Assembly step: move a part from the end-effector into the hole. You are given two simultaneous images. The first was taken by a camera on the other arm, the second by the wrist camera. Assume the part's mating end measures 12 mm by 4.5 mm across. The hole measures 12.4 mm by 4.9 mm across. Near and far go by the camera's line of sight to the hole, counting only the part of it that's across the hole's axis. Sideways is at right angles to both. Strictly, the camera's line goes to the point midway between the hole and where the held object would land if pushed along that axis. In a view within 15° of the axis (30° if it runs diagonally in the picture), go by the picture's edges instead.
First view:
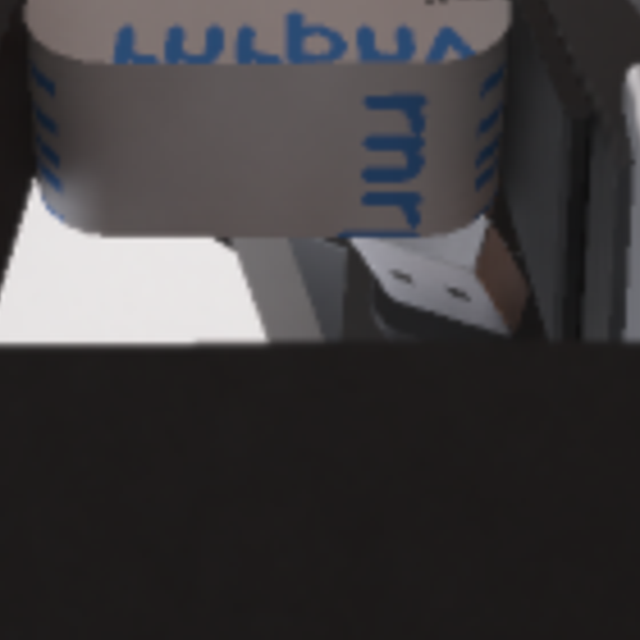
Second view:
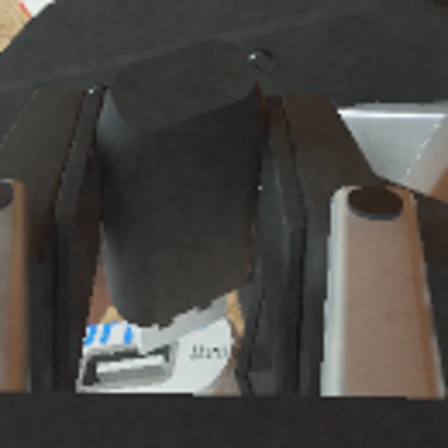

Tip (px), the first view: (417, 226)
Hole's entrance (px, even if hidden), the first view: (301, 165)
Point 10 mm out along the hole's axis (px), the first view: (300, 260)
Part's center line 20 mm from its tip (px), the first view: (485, 334)
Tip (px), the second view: (177, 320)
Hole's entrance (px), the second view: (125, 365)
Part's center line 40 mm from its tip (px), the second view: (182, 137)
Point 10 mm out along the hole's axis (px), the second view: (99, 311)
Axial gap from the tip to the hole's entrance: 6.2 mm
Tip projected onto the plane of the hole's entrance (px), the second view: (193, 354)
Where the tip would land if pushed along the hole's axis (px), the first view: (420, 167)
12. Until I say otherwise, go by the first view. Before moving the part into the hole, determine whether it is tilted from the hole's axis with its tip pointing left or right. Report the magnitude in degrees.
Left, 20.7°
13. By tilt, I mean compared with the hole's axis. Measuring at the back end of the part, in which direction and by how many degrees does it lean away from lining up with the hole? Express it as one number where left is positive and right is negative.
-20.7°
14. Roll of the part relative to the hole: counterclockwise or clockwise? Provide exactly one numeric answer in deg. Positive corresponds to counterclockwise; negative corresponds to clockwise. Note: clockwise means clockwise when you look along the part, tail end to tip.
+29.9
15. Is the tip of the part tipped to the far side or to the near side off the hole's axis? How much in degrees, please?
Near side, 18.7°
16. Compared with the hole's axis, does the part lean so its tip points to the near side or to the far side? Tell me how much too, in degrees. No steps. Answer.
Near side, 18.7°
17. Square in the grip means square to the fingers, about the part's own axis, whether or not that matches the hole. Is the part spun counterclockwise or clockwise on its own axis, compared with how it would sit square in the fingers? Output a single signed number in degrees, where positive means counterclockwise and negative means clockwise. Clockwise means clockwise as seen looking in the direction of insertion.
+24.9
